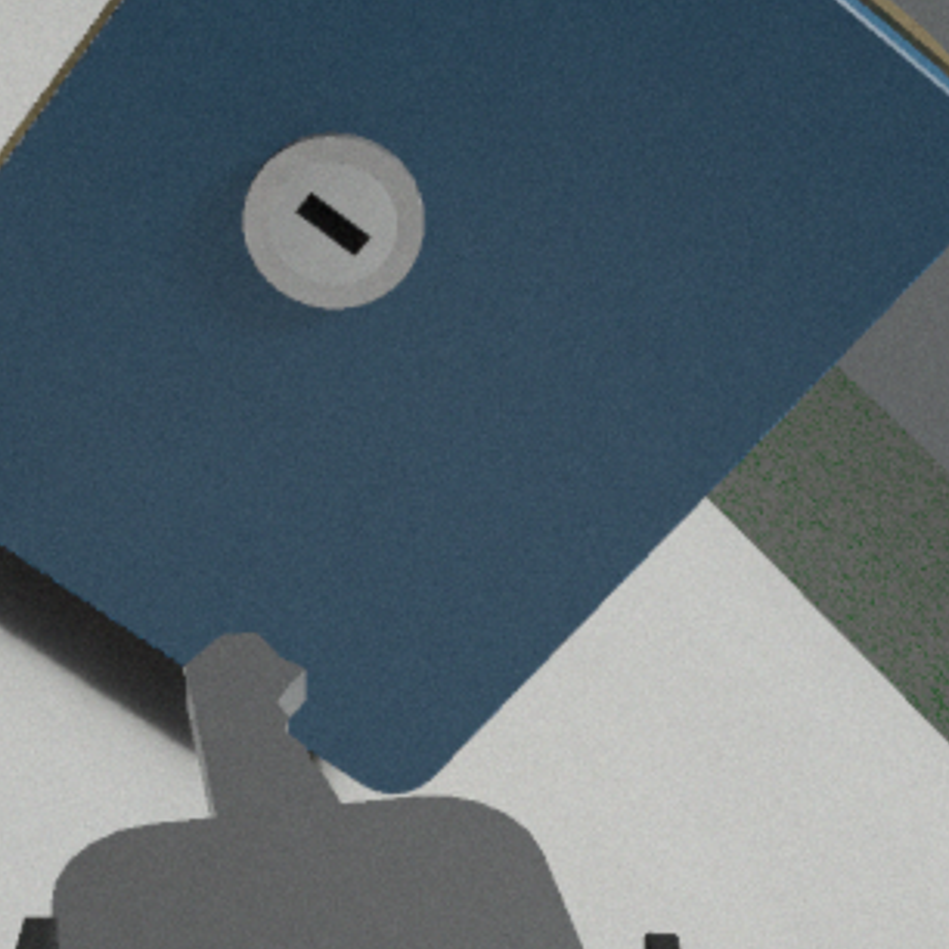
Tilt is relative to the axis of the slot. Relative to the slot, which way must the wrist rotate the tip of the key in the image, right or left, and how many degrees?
Right, 14 degrees
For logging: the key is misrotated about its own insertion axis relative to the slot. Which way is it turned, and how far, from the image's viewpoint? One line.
counterclockwise 36 degrees
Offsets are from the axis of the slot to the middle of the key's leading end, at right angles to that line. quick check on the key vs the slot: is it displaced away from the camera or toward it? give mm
toward the camera, 1.4 mm
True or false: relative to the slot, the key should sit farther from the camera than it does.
True
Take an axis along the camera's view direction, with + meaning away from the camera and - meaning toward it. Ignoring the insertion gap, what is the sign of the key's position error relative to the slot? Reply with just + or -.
-
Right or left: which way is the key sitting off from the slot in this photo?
left
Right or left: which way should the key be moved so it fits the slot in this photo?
right
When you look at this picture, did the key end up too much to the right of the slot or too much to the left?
left
